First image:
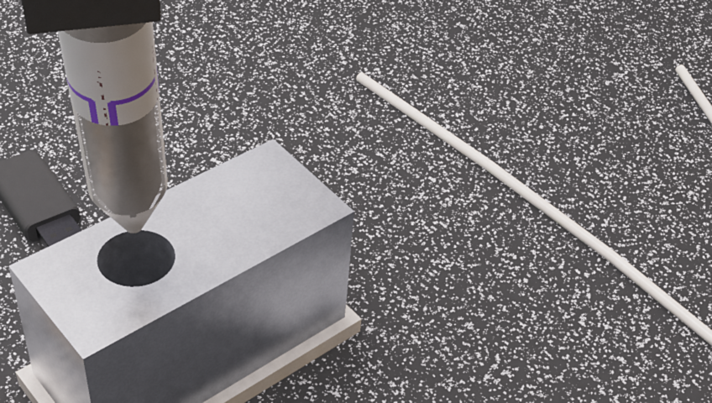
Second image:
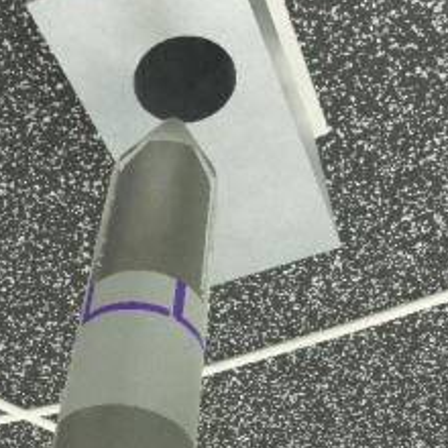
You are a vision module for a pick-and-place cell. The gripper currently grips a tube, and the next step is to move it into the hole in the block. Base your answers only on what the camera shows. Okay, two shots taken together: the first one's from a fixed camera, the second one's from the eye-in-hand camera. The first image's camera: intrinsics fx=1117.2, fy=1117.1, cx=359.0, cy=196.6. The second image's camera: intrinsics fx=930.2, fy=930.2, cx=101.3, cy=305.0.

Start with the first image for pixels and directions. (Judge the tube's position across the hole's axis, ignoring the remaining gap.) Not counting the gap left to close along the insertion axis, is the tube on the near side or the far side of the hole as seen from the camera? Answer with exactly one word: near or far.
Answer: near

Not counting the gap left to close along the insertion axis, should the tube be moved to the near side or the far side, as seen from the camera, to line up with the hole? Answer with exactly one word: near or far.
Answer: far

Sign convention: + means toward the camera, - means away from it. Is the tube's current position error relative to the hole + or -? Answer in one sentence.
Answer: The error is +.

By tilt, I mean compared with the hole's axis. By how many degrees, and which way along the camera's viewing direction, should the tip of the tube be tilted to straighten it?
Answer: 8° toward the camera

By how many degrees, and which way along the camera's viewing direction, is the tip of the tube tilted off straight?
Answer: 8° away from the camera
